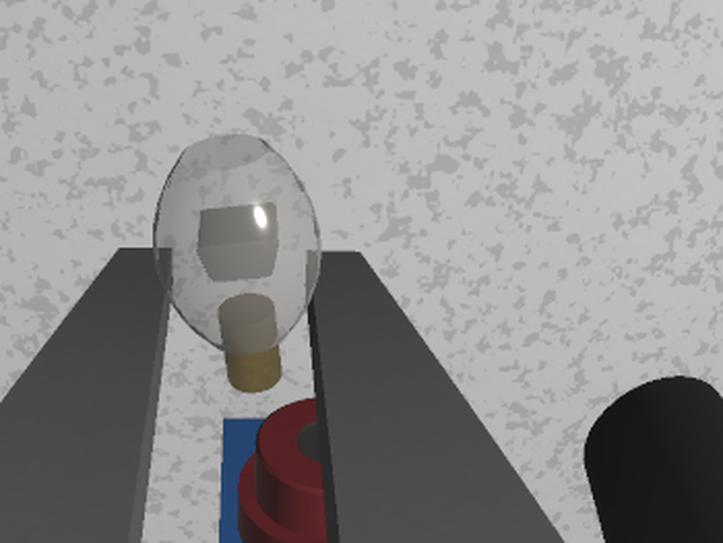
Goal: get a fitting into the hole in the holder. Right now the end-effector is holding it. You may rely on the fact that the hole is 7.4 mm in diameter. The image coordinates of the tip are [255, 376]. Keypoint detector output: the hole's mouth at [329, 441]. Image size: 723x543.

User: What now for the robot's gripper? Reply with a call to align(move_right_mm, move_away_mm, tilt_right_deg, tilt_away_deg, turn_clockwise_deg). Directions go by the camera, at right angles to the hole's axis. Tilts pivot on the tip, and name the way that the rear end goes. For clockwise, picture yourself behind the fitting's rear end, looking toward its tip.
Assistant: align(9.4, -2.6, 8, 1, 0)
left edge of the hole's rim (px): [299, 439]
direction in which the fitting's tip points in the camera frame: [0.13, 0.87, 0.47]
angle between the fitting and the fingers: 90 deg
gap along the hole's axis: 7.1 mm
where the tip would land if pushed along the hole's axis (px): [253, 422]
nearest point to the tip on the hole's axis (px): [334, 395]
